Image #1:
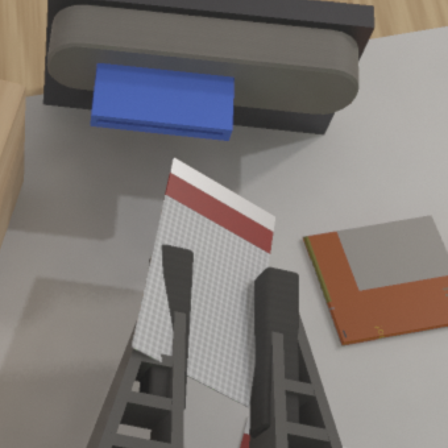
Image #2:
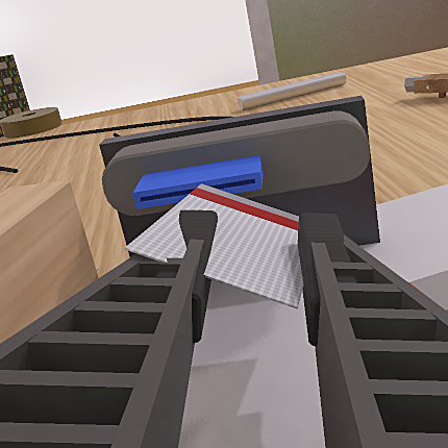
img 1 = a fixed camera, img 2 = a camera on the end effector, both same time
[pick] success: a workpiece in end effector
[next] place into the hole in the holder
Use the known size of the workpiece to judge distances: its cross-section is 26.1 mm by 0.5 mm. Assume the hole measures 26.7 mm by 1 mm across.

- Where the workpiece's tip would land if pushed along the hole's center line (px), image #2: (259, 185)
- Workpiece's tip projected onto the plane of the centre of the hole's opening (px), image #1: (226, 138)
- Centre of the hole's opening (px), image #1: (160, 128)
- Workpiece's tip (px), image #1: (224, 188)
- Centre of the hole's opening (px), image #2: (197, 190)
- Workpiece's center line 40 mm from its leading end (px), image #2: (219, 264)
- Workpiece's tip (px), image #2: (259, 204)
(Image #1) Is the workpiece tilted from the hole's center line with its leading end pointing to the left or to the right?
Right
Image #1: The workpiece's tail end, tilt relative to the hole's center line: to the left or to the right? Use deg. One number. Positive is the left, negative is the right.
6
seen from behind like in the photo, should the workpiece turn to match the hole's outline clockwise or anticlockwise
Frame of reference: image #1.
anticlockwise
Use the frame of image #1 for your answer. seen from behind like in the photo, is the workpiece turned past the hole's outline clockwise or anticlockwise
clockwise
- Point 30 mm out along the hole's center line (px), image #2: (182, 242)
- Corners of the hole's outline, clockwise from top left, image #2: (140, 197), (253, 179), (254, 183), (141, 202)
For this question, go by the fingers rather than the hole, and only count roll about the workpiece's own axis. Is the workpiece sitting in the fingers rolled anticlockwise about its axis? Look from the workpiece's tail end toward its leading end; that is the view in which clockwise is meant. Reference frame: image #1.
No
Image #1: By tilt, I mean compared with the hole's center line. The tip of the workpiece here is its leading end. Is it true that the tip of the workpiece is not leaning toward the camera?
Yes
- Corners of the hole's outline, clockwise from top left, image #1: (98, 119), (223, 133), (222, 136), (98, 122)
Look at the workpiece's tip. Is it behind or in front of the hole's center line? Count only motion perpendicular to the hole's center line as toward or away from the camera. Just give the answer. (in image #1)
Behind
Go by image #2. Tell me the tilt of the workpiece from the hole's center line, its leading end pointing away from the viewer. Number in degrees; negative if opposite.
5
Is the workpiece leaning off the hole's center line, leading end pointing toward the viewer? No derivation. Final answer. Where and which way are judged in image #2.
No
